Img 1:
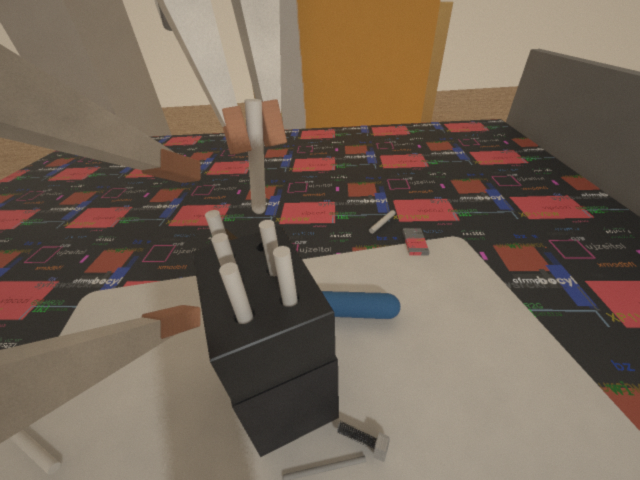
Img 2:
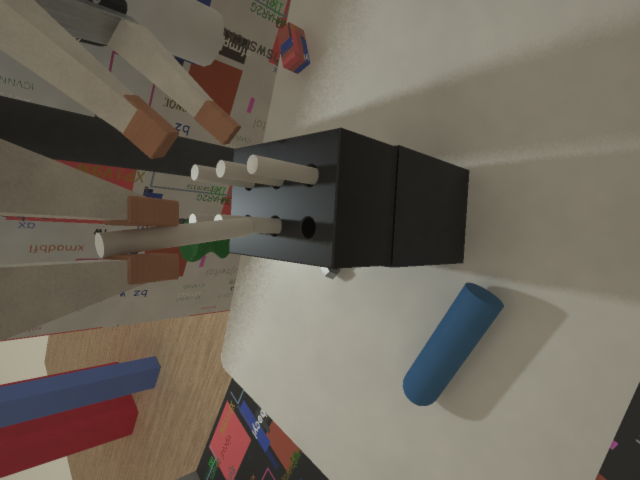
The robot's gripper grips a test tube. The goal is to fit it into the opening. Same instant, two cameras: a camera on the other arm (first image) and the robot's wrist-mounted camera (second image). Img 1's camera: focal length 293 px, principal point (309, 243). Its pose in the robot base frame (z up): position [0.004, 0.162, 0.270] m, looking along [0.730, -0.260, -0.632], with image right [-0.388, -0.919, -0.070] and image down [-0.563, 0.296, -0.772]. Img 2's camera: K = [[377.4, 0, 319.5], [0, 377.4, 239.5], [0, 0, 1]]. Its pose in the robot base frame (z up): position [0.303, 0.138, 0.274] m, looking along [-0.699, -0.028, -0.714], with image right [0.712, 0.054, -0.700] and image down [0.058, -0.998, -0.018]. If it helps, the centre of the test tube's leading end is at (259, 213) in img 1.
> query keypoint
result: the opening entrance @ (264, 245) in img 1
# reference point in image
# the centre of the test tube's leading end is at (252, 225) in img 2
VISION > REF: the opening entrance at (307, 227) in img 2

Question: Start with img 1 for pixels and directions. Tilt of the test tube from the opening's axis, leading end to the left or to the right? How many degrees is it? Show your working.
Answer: Leading end at (259, 213)
50 mm back along its center line: (254, 129)
If it were straight, that would be at (241, 131)
The difference has a component of 13.4 px to the right
At about 1.94 px/mm, that's 13.4 / 1.94 = 6.9 mm
Its rear end leans asin(6.9 / 50) = 8° that way, so its leading end points to the left
=> Left, 8 degrees
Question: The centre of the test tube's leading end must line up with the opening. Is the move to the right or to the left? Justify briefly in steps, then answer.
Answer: Leading end at (259, 213), opening at (264, 245)
Gap along the axis ≈ 29.9 mm
Pushed straight in, it lands at (266, 249)
Its miss has a component of 1.9 px to the right
Scale that way ≈ 1.46 px/mm
Offset = 1.9 / 1.46 = 1.3 mm
=> Left
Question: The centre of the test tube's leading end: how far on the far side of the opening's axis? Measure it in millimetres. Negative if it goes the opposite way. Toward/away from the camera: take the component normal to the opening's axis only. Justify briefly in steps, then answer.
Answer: Img 1: leading end at (259, 213), opening at (264, 245)
Img 2: leading end at (252, 225), opening at (307, 227)
Let g be the gap along the axis, d the offset away from img 1's camera, and s the offset to the right in img 1
s ≈ 1.3 mm
In img 1 it looks 20.6 mm out along the axis: 0.79 g + 0.62 d = 20.6
In img 2 it looks 24.9 mm out along the axis: 0.72 g - 0.68 d + 0.1 s = 24.9
Solving: g = 29.9 mm, d = -4.8 mm
=> -4.8
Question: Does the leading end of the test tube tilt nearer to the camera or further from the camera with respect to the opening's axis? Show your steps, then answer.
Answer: Leading end at (259, 213)
50 mm back along its center line: (254, 129)
If it were straight, that would be at (241, 131)
The difference has a component of 1.6 px further from the camera
At about 0.61 px/mm, that's 1.6 / 0.61 = 2.6 mm
Its rear end leans asin(2.6 / 50) = 3° that way, so its leading end points nearer to the camera
=> Nearer
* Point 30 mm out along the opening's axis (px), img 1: (256, 209)
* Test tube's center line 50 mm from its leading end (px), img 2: (141, 239)
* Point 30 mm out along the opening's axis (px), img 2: (258, 225)
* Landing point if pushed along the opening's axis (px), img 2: (301, 228)
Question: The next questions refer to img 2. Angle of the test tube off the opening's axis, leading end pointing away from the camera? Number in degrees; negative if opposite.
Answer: 2
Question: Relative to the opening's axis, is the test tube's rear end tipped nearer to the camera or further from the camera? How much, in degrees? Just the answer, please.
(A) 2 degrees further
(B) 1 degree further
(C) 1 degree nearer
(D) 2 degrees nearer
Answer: D
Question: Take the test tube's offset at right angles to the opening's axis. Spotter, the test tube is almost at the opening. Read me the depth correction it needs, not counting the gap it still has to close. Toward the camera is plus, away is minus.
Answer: +4.7 mm
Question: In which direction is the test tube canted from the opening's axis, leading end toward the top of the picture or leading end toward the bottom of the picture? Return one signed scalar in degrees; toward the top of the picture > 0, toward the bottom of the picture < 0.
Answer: 8
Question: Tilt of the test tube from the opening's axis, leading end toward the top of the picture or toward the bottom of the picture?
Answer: Up
